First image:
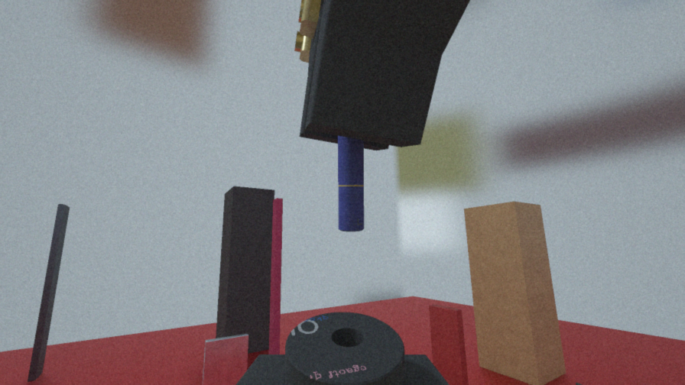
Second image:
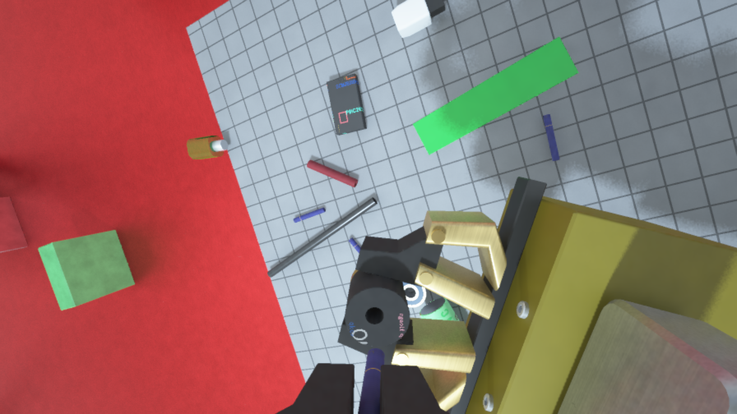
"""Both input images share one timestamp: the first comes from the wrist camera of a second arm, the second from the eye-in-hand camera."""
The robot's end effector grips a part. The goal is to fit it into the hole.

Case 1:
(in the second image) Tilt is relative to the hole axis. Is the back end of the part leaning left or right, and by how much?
Left, 5.2°
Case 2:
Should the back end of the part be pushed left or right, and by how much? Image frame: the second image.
Right, 5.2°
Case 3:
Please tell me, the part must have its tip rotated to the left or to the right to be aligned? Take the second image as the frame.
To the left.
